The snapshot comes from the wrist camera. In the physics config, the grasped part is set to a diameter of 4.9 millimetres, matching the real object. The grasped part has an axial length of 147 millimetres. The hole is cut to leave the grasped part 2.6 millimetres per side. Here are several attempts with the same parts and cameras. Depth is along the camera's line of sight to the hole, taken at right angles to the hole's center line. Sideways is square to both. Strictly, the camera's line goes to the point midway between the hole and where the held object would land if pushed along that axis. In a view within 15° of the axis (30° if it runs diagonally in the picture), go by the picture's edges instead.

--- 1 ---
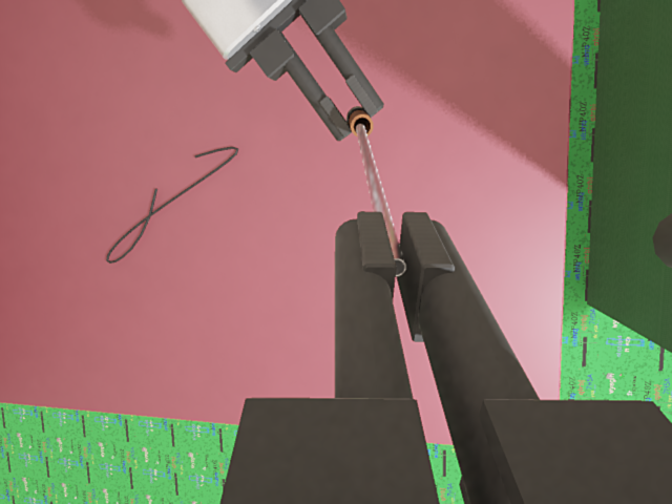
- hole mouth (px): (362, 126)
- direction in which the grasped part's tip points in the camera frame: [0.00, -0.49, 0.87]

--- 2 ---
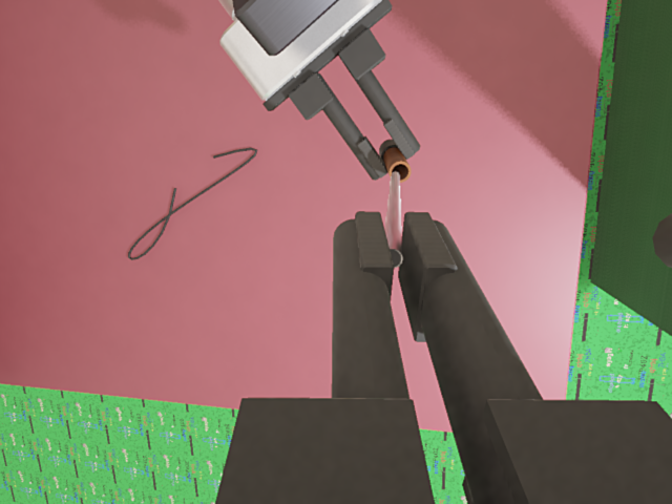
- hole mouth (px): (400, 172)
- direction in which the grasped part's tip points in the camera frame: [0.15, -0.31, 0.94]

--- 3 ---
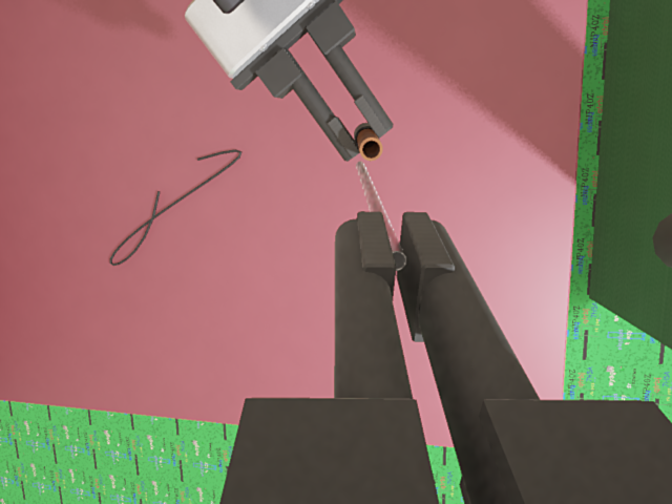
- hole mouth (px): (371, 149)
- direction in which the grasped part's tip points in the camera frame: [0.00, -0.36, 0.93]

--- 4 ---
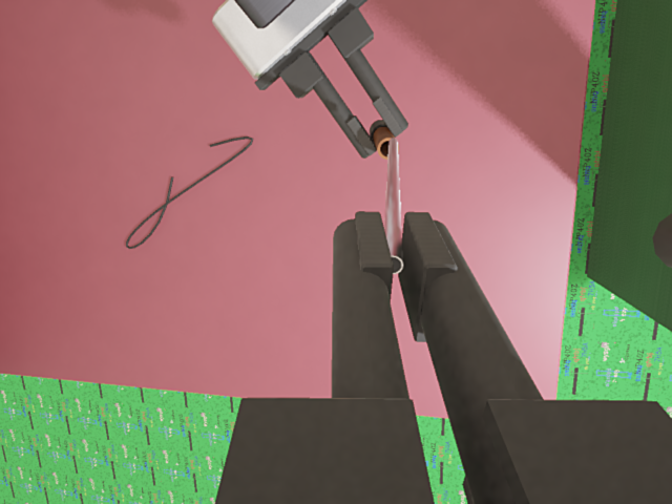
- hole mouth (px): (388, 148)
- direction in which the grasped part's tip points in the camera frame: [0.13, -0.44, 0.89]
